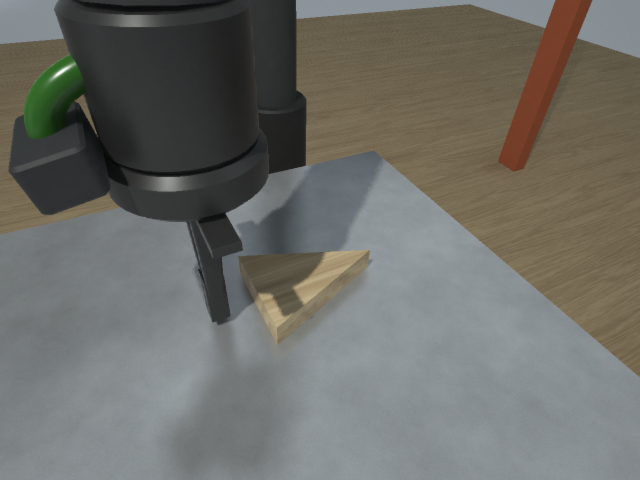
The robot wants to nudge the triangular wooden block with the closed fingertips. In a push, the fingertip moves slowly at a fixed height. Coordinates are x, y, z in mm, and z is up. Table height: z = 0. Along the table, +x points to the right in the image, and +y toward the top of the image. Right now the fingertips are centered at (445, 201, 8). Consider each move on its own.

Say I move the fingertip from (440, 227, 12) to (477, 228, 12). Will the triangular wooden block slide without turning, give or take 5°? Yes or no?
Yes

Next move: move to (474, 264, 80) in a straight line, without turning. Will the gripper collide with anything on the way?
No.

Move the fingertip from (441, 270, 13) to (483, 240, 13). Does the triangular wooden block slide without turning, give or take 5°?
No.

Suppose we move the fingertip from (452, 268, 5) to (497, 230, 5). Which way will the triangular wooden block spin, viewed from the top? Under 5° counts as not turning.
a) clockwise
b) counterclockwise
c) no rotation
b

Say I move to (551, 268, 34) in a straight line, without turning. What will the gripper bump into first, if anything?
The triangular wooden block

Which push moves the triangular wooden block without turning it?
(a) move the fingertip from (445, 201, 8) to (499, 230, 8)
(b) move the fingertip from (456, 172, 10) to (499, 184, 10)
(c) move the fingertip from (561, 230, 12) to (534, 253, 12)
(a)

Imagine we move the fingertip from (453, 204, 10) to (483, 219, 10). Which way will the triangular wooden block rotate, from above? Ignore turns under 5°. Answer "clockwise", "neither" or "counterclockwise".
neither

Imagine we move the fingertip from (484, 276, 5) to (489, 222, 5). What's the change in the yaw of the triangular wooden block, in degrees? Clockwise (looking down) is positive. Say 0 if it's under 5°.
-33

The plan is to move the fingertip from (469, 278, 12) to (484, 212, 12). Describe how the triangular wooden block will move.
It slides, and turns counterclockwise by about 45° (seen from above).

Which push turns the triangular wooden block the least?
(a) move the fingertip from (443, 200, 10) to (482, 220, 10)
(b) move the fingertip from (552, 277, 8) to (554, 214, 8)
(a)

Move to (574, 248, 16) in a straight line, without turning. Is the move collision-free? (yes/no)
no
